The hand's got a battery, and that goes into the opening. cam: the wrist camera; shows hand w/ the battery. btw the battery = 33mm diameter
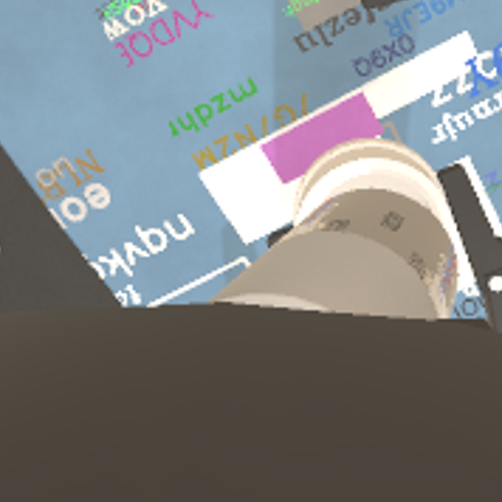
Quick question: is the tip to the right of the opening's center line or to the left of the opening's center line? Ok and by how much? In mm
1 mm left
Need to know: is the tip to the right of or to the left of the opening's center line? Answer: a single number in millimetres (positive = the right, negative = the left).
-1
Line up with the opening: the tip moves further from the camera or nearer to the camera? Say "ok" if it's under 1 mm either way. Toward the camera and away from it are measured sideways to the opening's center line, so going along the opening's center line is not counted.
Further
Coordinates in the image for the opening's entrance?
(374, 235)
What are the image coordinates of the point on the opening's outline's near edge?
(364, 176)
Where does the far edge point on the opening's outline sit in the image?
(383, 292)
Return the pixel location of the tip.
(373, 271)
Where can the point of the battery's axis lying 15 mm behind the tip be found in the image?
(357, 297)
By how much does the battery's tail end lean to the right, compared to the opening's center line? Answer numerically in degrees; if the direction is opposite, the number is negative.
-14
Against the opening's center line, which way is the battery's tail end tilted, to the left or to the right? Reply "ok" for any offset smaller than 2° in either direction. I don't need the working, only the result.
Left
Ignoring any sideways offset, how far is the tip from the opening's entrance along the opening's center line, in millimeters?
Hard to tell from this far: roughly 46 to 68 mm. A closer look would help.
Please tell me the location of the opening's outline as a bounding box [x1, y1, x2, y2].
[312, 175, 435, 293]
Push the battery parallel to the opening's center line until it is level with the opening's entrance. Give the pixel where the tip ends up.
(361, 195)
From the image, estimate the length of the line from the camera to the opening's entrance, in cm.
21.3 cm
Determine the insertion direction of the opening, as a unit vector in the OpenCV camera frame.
[-0.02, -0.18, 0.98]
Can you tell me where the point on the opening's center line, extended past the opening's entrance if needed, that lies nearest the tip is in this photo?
(390, 325)
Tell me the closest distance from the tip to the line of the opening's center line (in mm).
12
